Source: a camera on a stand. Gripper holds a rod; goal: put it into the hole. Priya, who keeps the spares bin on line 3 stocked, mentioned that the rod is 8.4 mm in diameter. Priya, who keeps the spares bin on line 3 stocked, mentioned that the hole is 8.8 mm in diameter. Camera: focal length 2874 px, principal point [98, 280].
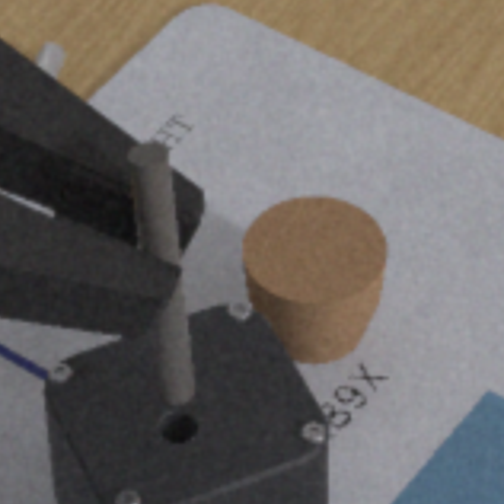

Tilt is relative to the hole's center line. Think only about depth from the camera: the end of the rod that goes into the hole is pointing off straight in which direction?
Toward the camera
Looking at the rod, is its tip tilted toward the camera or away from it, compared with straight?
toward
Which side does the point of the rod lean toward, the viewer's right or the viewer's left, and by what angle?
The viewer's right, 3°
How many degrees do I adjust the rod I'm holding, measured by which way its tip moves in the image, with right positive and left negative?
-3°
